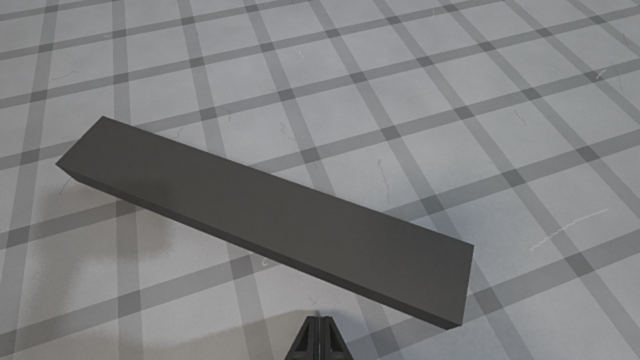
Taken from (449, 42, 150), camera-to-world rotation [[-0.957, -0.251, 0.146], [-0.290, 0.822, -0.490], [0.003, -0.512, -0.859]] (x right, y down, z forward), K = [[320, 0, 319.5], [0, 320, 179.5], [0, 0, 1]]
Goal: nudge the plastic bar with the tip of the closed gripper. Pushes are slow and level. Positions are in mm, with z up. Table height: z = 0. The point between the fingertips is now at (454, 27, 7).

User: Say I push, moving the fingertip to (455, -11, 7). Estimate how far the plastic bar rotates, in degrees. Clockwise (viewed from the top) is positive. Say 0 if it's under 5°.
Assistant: -11

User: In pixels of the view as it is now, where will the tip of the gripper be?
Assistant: (341, 240)

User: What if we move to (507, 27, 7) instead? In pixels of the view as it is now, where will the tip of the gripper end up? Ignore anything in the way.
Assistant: (202, 287)

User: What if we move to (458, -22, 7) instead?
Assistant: (339, 218)

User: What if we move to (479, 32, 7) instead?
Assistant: (257, 319)

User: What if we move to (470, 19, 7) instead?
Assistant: (287, 295)

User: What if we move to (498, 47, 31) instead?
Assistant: (173, 337)
